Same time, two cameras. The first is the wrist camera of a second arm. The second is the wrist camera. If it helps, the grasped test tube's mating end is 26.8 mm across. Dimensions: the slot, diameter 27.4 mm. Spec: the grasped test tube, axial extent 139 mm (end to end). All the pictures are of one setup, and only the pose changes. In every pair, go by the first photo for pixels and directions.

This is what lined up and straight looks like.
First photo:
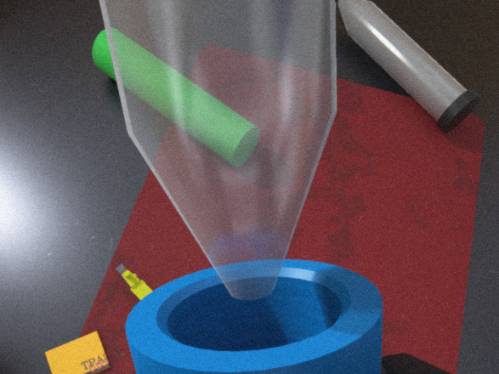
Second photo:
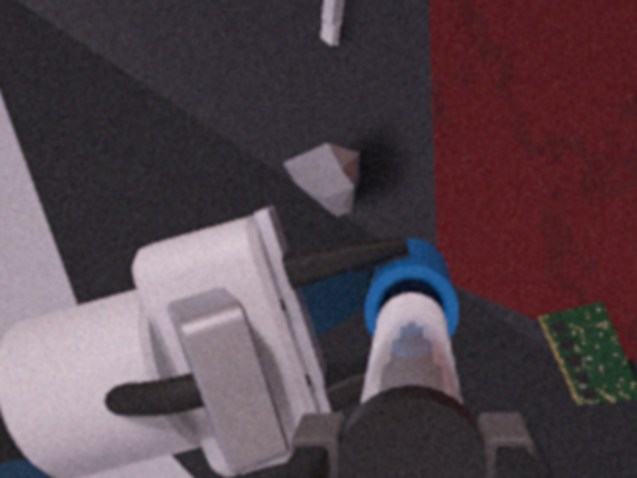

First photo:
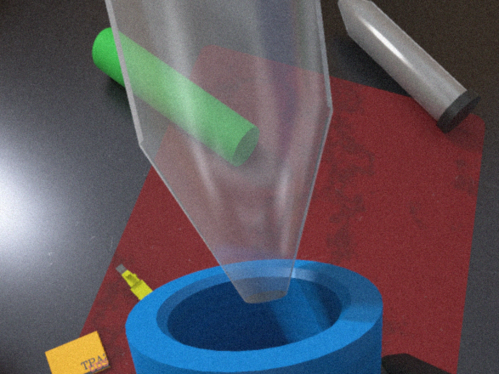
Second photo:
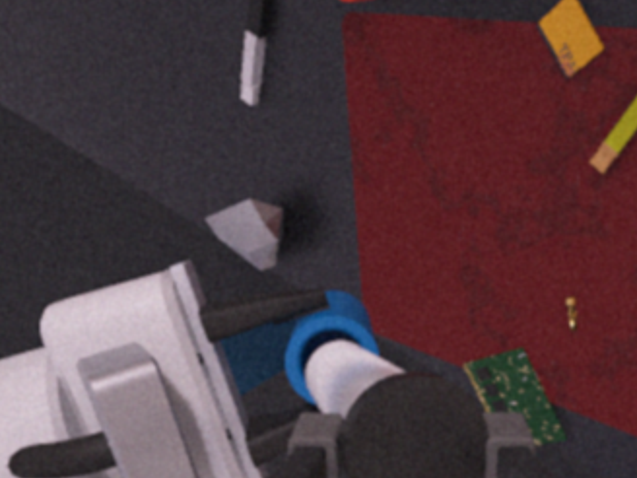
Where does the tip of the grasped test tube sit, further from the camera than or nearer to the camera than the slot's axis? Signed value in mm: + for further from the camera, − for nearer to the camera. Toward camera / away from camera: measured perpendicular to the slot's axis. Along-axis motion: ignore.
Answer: -1
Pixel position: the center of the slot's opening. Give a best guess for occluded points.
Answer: (253, 300)
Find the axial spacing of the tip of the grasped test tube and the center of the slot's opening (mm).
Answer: 1 mm

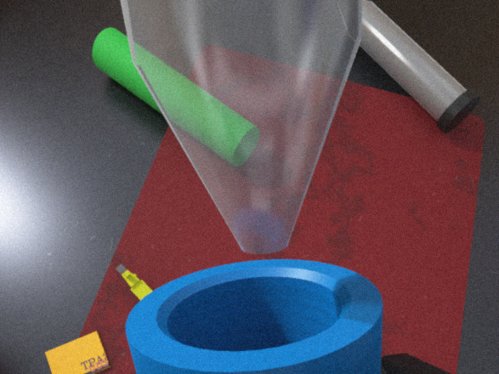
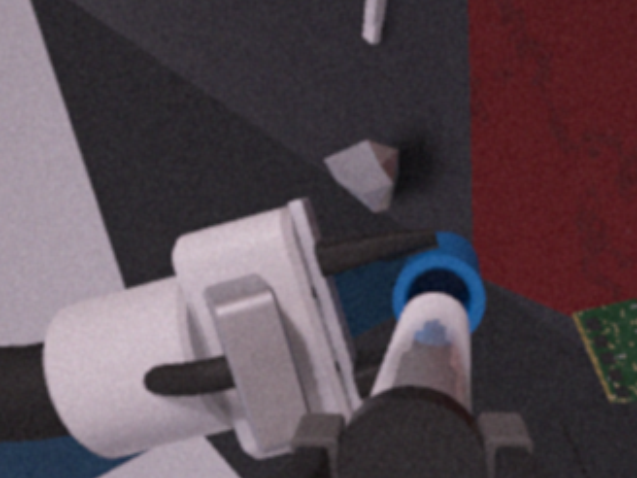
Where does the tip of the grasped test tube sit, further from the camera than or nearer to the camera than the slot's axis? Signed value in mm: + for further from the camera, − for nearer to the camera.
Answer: -1
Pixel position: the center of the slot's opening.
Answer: (253, 300)
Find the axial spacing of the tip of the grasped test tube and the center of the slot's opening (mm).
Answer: 9 mm

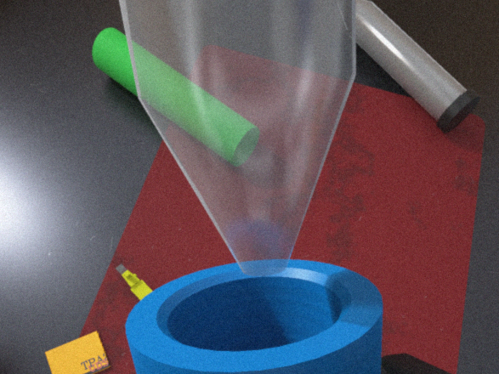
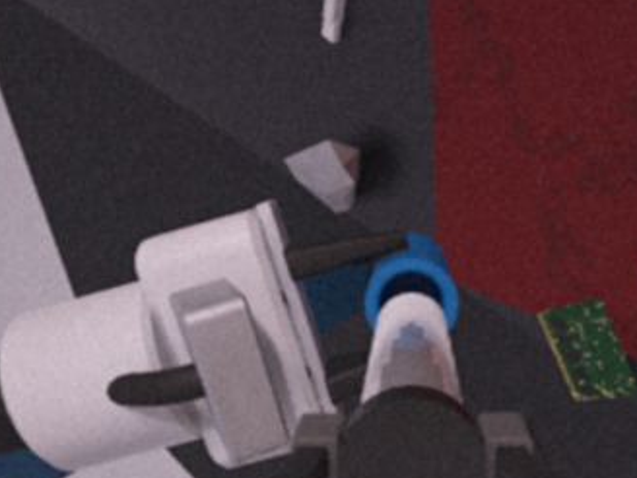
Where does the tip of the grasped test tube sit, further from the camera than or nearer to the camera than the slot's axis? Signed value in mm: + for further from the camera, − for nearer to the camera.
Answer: 0
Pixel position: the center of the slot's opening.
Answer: (253, 300)
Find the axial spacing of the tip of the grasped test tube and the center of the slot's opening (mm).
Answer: 5 mm

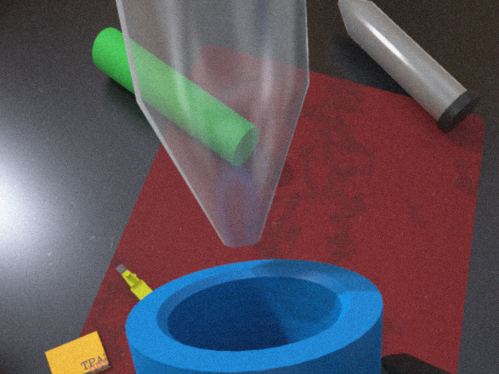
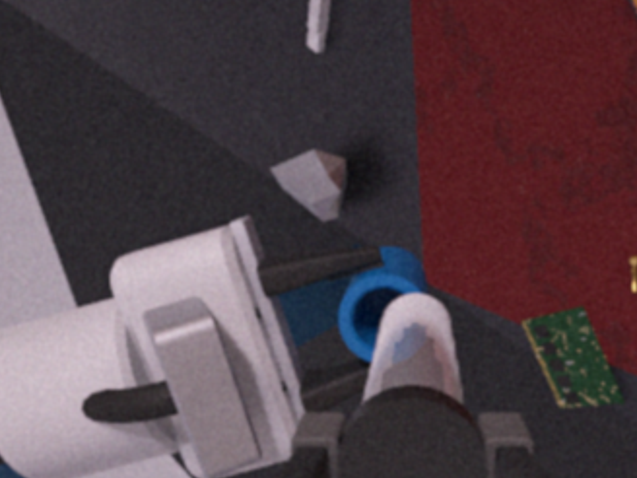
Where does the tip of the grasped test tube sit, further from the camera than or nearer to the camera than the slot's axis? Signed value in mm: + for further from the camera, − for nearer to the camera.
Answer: +14
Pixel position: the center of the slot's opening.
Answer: (253, 300)
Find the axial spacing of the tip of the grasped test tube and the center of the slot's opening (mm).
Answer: 6 mm

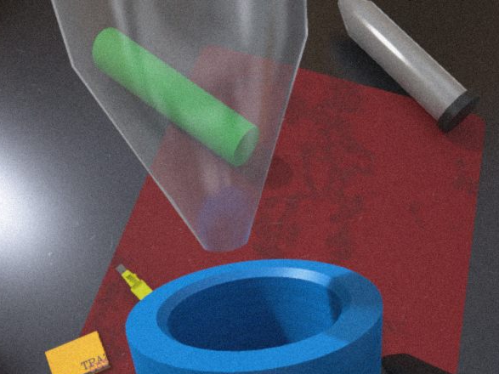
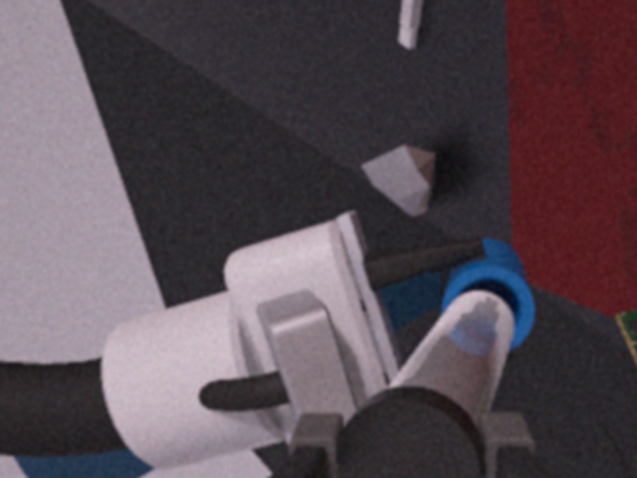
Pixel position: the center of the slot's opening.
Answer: (253, 300)
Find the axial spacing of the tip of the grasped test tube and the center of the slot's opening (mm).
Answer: 10 mm
